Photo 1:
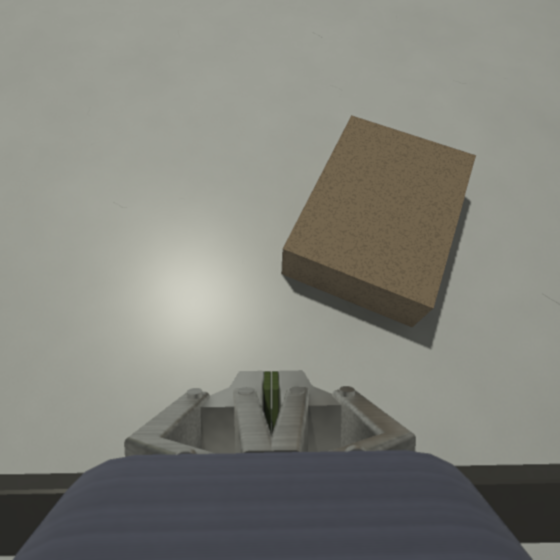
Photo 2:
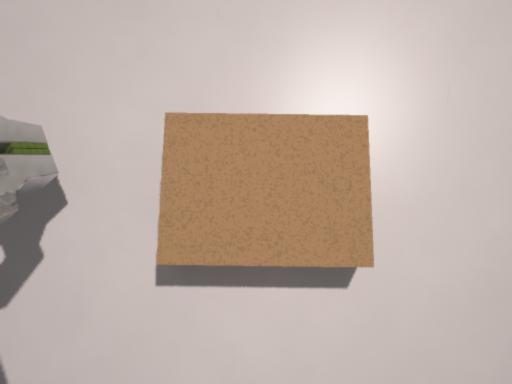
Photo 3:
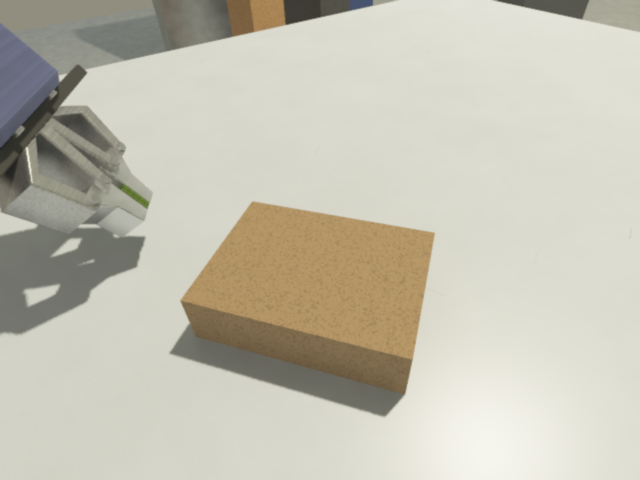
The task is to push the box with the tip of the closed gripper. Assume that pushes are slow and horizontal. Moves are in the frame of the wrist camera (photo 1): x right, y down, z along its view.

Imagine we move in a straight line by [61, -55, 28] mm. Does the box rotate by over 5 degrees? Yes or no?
Yes

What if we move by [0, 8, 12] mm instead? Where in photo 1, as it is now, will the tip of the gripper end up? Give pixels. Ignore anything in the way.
[271, 404]
